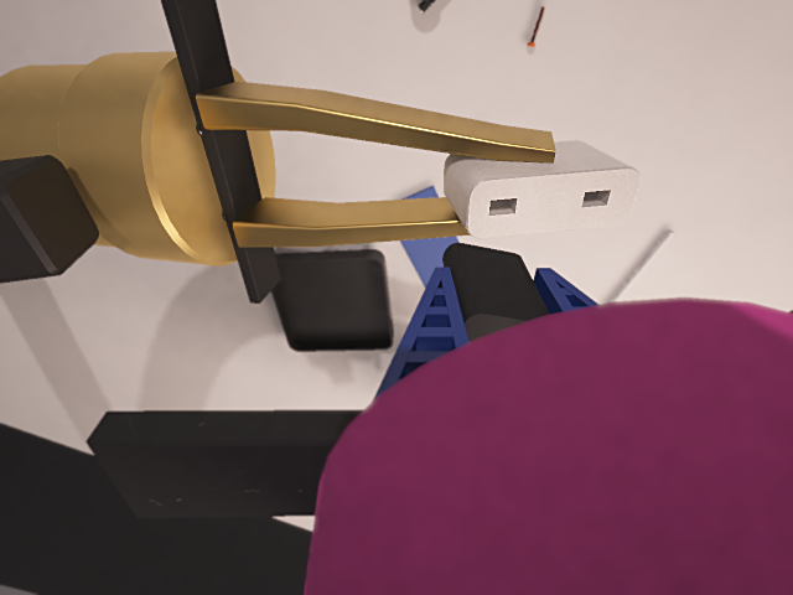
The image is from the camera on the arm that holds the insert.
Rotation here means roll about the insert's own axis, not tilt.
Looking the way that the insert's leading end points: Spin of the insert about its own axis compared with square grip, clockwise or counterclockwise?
Clockwise
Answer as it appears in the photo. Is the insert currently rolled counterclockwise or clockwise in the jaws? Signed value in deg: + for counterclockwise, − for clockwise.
-11
